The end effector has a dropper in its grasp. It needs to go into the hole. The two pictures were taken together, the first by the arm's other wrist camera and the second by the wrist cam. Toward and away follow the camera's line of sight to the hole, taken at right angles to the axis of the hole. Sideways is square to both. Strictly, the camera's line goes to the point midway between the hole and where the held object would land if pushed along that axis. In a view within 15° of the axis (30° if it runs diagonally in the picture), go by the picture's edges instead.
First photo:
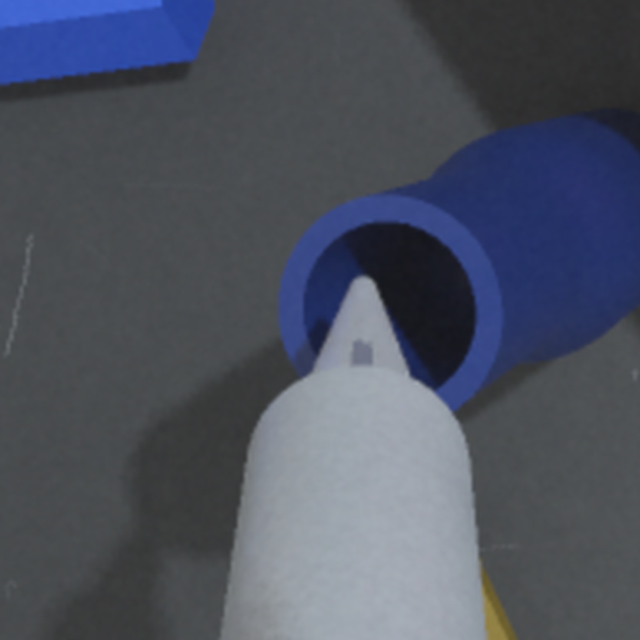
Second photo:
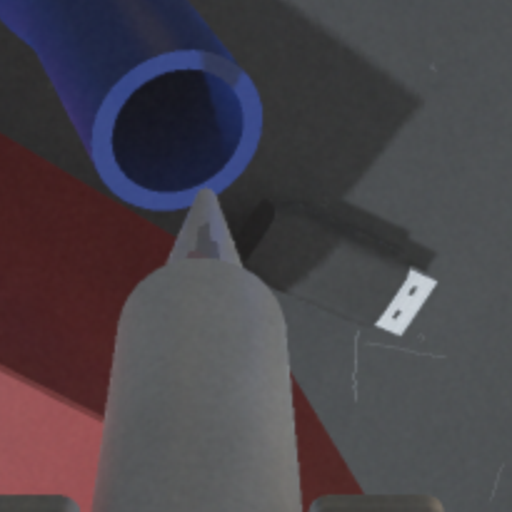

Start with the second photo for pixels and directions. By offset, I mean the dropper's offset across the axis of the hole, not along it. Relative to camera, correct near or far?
Near

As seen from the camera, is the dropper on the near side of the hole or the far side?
far

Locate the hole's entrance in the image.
(178, 131)

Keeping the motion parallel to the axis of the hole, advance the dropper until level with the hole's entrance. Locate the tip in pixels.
(179, 155)

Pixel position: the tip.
(205, 197)

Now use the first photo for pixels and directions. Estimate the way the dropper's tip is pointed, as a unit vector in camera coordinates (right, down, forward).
[0.00, -0.19, 0.98]

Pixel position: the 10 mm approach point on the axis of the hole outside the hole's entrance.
(354, 328)

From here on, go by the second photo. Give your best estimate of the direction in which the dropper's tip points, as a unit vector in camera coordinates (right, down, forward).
[0.00, -0.19, 0.98]

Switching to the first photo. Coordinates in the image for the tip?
(363, 289)

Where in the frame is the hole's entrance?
(388, 311)

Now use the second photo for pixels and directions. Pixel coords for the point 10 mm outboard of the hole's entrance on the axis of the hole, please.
(206, 175)

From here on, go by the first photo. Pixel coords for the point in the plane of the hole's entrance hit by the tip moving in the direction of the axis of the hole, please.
(394, 275)

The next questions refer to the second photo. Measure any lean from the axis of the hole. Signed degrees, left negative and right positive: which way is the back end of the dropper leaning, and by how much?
-11.5°

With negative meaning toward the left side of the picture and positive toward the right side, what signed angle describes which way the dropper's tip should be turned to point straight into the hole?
-11.5°

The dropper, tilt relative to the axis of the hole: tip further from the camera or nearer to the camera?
further

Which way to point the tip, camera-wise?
Toward the camera.

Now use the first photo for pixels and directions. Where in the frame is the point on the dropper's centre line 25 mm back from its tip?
(359, 421)

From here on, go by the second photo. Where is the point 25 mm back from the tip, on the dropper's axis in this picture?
(203, 299)

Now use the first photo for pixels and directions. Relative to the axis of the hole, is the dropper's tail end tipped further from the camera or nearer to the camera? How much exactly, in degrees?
8.6° nearer

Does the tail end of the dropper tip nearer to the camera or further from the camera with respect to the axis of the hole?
nearer
